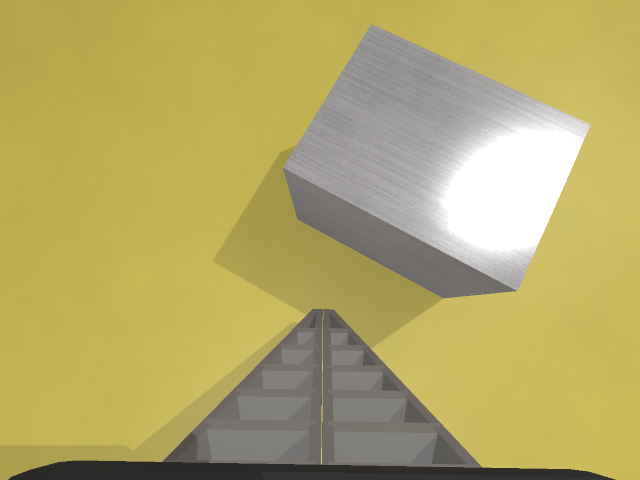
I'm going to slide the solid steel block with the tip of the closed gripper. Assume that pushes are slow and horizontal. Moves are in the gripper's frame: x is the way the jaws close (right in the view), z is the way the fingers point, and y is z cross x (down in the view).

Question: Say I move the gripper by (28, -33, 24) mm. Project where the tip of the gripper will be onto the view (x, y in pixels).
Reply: (393, 211)

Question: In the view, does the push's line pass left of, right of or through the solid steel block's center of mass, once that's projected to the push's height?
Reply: Through it

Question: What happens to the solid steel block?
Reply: It slides along with almost no turn.
